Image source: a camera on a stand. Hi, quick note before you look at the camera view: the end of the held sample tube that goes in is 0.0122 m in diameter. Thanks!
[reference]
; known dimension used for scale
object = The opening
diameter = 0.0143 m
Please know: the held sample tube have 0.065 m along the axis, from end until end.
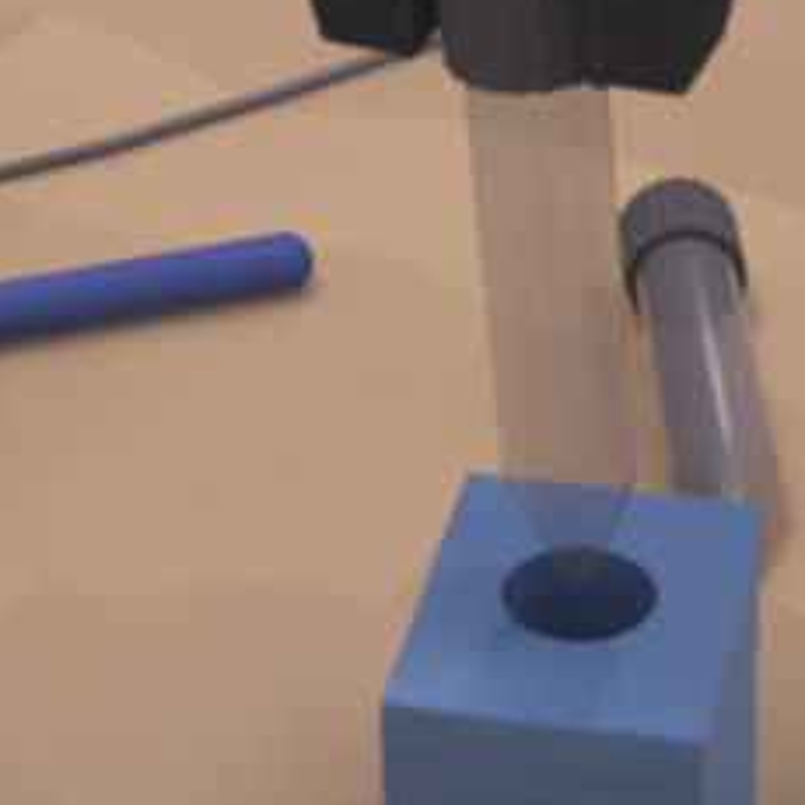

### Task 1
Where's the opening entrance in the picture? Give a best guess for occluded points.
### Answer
x=579, y=594
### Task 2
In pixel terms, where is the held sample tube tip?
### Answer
x=579, y=572
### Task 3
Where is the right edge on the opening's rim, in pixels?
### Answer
x=657, y=594
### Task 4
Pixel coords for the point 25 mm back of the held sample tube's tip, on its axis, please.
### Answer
x=558, y=336
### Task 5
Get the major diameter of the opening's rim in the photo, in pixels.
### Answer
157
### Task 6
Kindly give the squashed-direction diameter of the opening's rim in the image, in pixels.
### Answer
94
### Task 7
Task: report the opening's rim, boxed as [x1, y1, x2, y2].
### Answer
[501, 547, 657, 642]
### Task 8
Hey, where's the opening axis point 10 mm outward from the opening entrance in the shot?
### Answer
x=578, y=503
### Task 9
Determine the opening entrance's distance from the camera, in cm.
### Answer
31.0 cm
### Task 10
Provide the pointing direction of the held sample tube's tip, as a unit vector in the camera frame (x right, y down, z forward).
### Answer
[0.11, 0.90, 0.43]
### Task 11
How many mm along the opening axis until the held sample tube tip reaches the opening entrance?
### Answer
1.5 mm
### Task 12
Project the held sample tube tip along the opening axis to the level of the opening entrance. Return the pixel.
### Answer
x=579, y=585
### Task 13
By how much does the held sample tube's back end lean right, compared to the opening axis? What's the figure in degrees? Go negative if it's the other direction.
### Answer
-4
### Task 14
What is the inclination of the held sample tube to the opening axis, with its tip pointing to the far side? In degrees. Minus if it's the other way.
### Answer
-1
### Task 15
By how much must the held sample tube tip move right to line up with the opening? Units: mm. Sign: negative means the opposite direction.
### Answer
0.0
